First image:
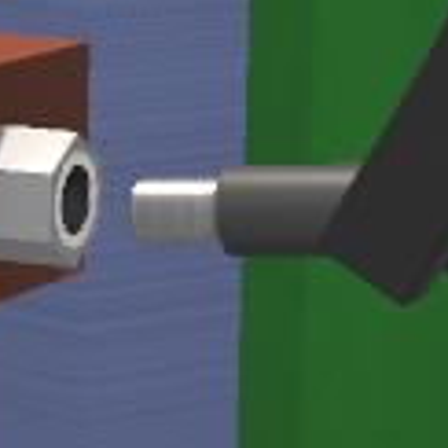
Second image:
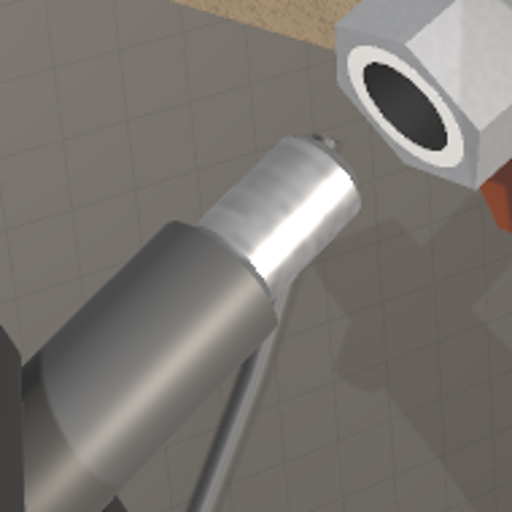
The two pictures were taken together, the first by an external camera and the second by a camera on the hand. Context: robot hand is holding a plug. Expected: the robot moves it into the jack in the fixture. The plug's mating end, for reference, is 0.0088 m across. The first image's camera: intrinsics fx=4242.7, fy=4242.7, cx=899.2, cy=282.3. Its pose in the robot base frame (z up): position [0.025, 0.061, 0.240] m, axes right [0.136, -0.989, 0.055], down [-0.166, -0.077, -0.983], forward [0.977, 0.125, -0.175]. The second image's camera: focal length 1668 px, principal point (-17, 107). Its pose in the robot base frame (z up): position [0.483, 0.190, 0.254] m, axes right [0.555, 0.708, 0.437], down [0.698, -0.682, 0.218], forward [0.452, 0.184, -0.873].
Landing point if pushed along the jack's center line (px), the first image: (75, 205)
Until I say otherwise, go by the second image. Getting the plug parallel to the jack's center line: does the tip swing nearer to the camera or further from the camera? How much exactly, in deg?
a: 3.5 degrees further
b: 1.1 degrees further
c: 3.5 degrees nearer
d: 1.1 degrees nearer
c
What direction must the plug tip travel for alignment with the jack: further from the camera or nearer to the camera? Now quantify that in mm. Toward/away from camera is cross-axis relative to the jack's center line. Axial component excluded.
0.6 mm nearer
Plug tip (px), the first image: (134, 211)
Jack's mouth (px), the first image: (75, 200)
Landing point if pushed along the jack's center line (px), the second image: (399, 105)
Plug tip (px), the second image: (329, 165)
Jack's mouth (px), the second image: (404, 106)
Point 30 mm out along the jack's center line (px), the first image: (285, 220)
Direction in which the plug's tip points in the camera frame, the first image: [-0.98, 0.00, 0.21]
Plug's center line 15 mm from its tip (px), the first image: (240, 210)
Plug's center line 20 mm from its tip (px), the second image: (170, 326)
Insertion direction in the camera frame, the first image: [-0.97, -0.09, 0.22]
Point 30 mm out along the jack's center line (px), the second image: (146, 331)
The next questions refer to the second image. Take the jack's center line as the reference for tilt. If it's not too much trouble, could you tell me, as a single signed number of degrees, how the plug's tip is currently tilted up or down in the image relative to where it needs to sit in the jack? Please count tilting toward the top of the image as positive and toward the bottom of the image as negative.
+4.0°
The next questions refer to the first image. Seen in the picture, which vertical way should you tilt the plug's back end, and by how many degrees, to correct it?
Down, 5.3°
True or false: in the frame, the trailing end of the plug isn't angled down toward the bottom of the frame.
True
